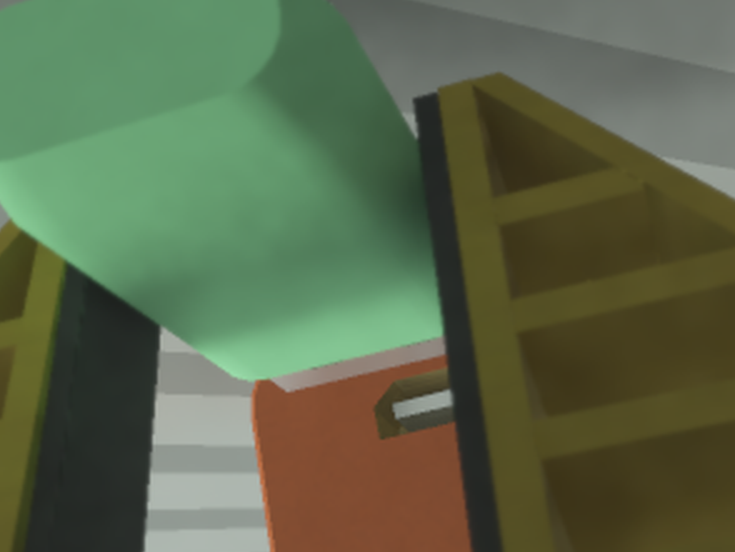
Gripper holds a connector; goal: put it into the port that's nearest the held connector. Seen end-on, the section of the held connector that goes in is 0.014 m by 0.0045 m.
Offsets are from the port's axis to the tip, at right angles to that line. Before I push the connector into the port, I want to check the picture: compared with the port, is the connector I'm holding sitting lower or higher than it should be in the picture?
lower
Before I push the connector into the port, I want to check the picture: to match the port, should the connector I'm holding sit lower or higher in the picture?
higher
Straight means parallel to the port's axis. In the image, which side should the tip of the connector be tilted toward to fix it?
Left
